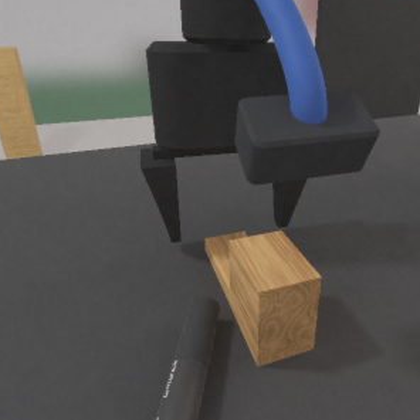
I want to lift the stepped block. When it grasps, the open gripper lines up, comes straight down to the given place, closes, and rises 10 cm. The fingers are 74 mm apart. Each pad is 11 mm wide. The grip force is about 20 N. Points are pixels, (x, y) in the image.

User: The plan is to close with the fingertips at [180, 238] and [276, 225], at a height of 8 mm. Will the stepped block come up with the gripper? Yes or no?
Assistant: No
